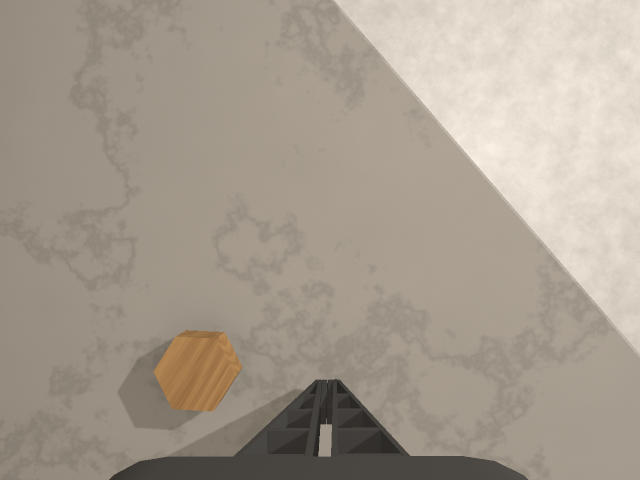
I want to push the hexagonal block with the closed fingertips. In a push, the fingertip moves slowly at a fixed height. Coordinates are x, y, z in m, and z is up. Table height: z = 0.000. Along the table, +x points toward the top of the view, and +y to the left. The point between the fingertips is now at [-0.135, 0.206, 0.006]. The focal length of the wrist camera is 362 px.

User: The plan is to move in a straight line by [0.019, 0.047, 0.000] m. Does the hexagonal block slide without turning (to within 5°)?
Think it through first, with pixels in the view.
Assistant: The push goes from [327, 387] to [224, 344].
In the view, it goes mostly left.
The center of mass is at [199, 369].
The push's line passes above the center of mass.
Pushing left, above the center of mass, turns it counterclockwise.
Answer: No.
